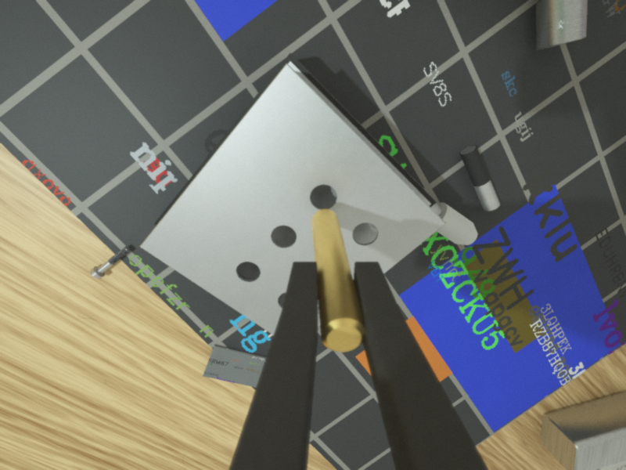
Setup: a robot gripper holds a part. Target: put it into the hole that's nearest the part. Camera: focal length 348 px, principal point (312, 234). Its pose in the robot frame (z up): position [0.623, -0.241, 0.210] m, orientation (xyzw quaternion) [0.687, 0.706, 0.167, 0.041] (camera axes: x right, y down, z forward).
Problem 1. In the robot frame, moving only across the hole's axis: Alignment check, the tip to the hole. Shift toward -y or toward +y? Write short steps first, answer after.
Move to the right ≈ 0.2 mm, along [-0.13, 0.97, 0.19]
Move further from the camera ≈ -6.0 mm, along [0.97, 0.16, -0.17]
y: 0.2 × 0.97 + -6.0 × 0.16 = -0.8 mm
Answer: -y

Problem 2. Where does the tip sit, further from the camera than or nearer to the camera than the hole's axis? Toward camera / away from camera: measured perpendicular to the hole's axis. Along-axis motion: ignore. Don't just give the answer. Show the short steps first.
Tip at (324, 220), hole at (323, 197)
Gap along the axis ≈ 12.5 mm
Pushed straight in, it lands at (323, 208)
Its miss has a component of 11.4 px further from the camera
Scale that way ≈ 1.91 px/mm
Offset = 11.4 / 1.91 = 6.0 mm
Answer: further

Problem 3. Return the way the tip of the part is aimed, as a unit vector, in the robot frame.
[-0.19, 0.12, -0.97]

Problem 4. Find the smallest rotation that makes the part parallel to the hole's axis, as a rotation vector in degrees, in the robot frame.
[2, 0, 0]

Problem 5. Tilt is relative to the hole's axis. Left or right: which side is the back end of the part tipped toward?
Right

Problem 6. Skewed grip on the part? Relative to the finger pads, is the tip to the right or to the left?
left

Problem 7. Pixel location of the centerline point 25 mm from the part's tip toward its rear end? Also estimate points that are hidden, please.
(329, 247)

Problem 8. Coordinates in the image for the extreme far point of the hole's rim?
(324, 209)

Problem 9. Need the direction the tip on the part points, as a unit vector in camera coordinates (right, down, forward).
[-0.04, -0.47, 0.88]

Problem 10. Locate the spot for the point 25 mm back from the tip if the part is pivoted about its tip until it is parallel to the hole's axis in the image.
(326, 247)
